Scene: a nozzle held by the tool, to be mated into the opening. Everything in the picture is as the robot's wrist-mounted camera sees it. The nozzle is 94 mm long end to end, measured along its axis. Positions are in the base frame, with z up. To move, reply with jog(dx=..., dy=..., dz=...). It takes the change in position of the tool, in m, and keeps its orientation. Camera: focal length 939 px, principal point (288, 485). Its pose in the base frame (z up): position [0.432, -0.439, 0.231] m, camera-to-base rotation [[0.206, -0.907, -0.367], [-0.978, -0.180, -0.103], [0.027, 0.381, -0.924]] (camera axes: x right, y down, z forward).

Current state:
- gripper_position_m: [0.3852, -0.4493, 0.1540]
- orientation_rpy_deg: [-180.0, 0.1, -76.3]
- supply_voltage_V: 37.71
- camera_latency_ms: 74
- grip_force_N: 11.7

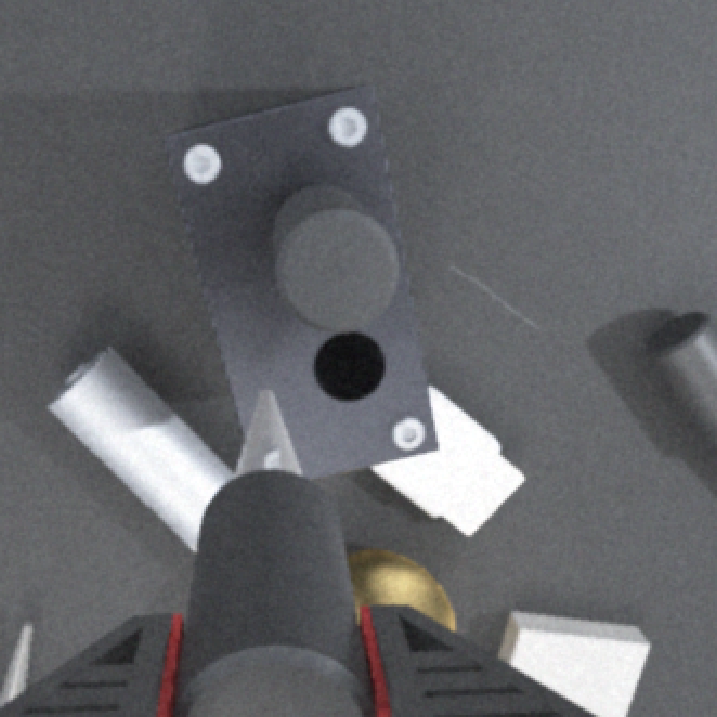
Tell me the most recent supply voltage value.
37.71 V

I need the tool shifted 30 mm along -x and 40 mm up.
jog(dx=-0.0300, dy=0.0000, dz=0.0400)

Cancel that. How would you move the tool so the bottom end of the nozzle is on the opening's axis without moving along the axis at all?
jog(dx=0.0051, dy=-0.0145, dz=0.0000)
